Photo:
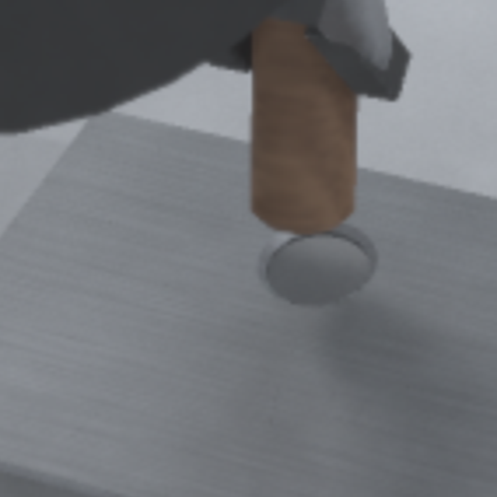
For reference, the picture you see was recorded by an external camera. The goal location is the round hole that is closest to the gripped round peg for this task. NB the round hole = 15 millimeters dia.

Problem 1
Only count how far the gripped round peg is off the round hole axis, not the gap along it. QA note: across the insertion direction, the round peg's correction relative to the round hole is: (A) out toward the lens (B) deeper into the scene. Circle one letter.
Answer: B

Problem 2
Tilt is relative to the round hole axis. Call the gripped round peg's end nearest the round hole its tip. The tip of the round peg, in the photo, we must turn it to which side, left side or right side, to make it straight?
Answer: right

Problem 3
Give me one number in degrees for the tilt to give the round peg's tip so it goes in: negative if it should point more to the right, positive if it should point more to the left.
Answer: -7°

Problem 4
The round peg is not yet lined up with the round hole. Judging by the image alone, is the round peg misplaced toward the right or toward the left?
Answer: Toward the left

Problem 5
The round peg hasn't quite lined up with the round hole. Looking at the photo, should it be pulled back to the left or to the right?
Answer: It should be pulled back to the right.

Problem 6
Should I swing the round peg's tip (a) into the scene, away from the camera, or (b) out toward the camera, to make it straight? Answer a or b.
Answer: a
